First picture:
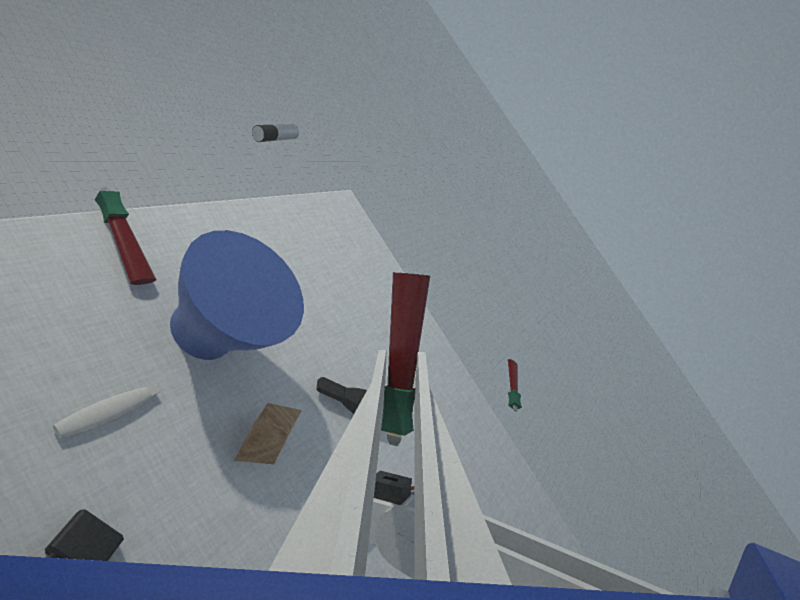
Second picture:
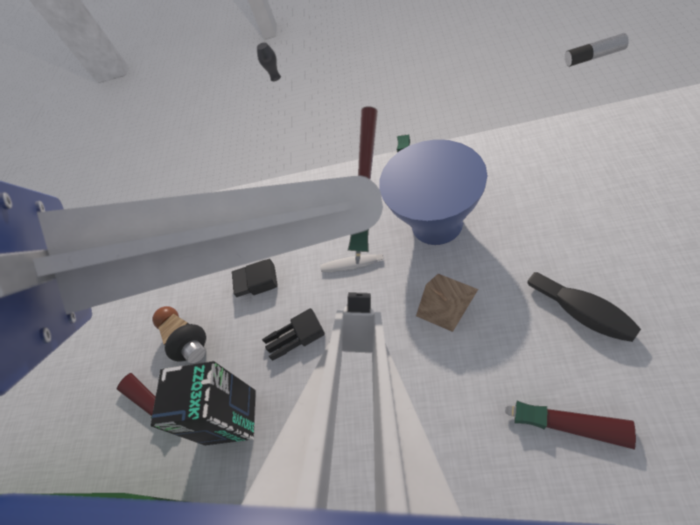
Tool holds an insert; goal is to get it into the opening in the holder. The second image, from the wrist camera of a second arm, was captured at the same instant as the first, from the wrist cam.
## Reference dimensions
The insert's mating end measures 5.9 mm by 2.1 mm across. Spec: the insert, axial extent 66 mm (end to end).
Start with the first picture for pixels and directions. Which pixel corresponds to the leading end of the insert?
(394, 445)
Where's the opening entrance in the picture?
(390, 478)
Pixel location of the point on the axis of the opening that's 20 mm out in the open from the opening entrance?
(394, 428)
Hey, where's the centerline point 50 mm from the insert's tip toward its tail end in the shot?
(407, 315)
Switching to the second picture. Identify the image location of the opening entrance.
(359, 294)
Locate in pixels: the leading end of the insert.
(357, 263)
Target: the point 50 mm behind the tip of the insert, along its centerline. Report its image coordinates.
(366, 149)
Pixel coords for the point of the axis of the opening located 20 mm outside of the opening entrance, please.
(361, 250)
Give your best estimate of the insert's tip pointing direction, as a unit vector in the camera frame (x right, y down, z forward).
[-0.08, 0.99, 0.08]
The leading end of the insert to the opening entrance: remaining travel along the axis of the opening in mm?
14 mm
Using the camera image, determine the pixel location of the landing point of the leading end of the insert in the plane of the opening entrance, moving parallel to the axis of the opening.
(356, 294)
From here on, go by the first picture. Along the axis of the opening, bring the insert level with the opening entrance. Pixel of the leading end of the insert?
(391, 480)
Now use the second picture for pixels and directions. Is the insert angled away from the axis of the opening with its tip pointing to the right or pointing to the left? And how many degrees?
Left, 2°
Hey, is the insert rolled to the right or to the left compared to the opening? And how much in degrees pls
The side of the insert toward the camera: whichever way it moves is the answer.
Left, 1°
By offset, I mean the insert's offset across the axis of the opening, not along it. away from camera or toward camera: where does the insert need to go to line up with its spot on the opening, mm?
away from camera, 1 mm
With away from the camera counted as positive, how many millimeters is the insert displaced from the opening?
-1 mm
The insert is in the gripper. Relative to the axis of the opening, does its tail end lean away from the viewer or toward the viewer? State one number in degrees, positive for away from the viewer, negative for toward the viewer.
0
